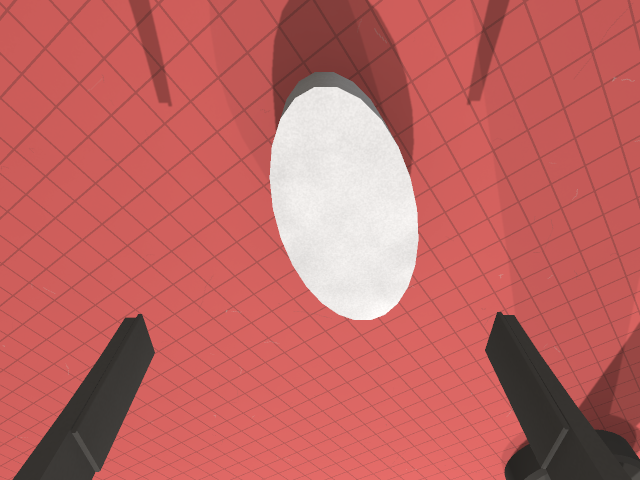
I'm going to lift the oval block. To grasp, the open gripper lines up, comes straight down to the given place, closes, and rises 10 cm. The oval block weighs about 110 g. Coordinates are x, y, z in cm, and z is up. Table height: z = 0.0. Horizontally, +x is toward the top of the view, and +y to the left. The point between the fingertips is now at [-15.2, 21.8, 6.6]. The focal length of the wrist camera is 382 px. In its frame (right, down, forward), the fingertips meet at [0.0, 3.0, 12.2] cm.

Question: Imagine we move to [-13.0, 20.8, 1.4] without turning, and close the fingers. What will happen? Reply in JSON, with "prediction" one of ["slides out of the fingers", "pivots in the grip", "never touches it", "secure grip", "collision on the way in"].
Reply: {"prediction": "secure grip"}
